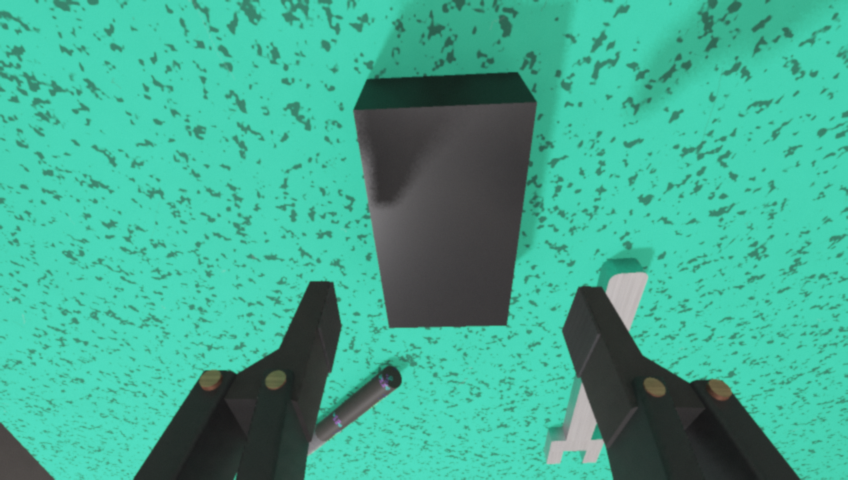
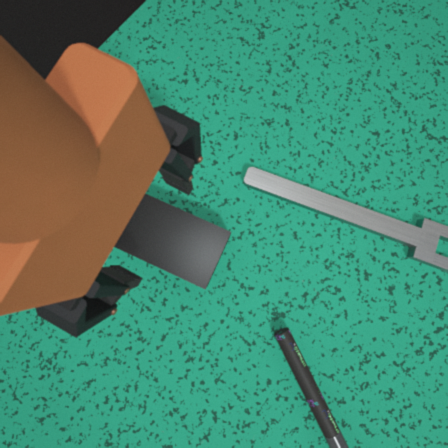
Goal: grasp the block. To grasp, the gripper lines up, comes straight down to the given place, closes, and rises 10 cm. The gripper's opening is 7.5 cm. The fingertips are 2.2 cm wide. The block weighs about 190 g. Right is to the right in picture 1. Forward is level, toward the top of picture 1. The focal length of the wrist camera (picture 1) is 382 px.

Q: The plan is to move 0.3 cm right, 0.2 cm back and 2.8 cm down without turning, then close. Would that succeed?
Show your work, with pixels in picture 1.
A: Open fingertips: (359, 253) and (554, 256)
Their height above the table: 4.3 cm
Way in: clear.
Between the pads: nothing. They close 0.9 cm short of it.
Answer: No

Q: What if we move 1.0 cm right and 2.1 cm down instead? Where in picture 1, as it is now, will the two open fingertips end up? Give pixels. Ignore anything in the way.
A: (376, 262) and (581, 266)

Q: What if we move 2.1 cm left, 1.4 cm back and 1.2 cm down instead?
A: (294, 305) and (495, 309)
